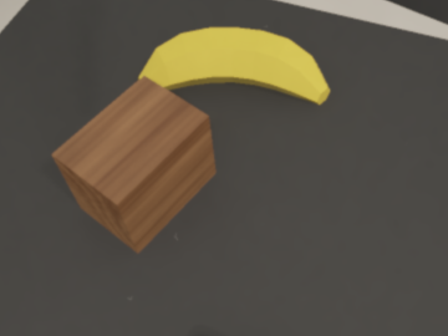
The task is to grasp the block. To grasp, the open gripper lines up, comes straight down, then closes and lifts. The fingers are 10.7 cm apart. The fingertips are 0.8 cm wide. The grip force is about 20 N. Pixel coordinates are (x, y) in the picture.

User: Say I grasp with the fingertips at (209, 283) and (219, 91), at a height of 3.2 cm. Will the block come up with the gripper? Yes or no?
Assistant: No
